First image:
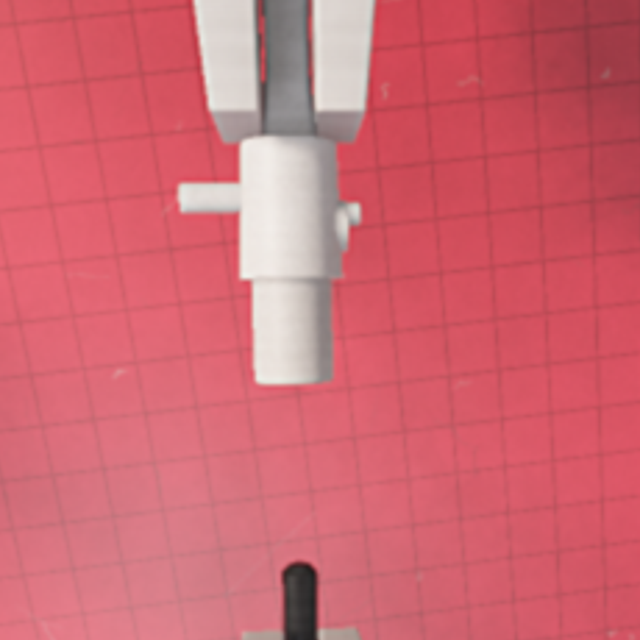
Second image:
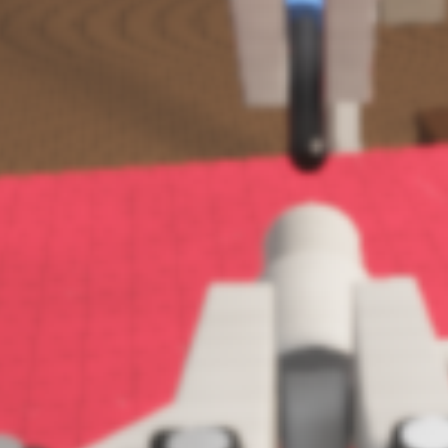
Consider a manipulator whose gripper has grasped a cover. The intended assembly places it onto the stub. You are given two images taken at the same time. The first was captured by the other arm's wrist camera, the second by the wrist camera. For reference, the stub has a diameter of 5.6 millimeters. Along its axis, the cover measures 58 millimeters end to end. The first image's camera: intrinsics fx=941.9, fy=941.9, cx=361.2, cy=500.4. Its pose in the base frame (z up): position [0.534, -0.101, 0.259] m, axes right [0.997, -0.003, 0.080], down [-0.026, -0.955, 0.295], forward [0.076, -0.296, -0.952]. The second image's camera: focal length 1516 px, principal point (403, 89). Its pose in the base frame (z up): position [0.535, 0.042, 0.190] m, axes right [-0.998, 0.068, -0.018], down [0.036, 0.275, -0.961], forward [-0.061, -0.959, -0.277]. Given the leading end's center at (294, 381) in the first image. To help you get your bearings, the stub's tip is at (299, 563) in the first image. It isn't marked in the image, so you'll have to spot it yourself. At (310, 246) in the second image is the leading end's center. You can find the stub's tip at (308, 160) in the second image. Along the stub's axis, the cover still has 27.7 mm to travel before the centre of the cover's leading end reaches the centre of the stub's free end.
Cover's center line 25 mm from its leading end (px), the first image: (290, 202)
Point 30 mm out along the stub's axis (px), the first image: (294, 365)
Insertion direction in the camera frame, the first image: [0.01, 0.98, 0.20]
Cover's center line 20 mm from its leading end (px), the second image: (313, 335)
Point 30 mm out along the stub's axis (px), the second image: (311, 267)
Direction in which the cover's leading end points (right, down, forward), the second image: [-0.07, -0.37, 0.93]
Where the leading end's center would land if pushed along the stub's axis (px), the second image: (307, 150)
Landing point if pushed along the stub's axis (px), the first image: (299, 566)
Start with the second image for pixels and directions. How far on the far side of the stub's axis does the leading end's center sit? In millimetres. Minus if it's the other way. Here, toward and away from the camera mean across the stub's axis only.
-1.5
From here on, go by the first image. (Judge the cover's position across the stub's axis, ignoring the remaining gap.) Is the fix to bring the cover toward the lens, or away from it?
Away from the lens, 1.5 mm.
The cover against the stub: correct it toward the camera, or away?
away
